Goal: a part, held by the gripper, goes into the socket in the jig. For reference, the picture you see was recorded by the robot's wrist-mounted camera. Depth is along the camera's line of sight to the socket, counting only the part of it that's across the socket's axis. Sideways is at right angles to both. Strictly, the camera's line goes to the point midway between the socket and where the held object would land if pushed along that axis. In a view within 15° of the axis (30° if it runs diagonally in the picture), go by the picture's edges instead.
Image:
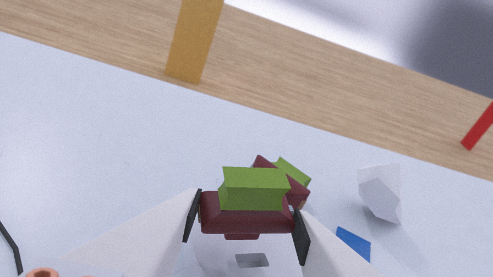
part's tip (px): (240, 233)
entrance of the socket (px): (252, 260)
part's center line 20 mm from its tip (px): (248, 205)
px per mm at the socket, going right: 2.0
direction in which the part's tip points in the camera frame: [-0.19, 0.80, 0.57]
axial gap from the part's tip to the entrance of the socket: 11.3 mm
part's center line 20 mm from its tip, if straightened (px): (254, 204)
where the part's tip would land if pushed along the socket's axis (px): (233, 248)

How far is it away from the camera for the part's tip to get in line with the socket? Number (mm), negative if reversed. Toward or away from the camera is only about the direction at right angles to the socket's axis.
-0.6

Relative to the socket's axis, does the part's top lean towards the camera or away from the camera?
towards

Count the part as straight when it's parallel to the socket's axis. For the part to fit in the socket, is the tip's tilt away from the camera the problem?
Yes

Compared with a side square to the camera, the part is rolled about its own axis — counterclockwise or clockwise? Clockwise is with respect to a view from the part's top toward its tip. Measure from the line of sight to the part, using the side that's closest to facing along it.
counterclockwise

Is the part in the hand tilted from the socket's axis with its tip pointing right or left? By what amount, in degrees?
6.8° right

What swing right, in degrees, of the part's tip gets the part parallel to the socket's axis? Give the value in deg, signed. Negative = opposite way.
-6.8

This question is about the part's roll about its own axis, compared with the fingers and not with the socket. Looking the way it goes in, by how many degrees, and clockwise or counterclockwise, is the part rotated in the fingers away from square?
It's rotated 14.7° counterclockwise away from square.

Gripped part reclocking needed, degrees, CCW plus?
-14.7°

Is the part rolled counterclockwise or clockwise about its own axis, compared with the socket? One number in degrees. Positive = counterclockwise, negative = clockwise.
-8.6
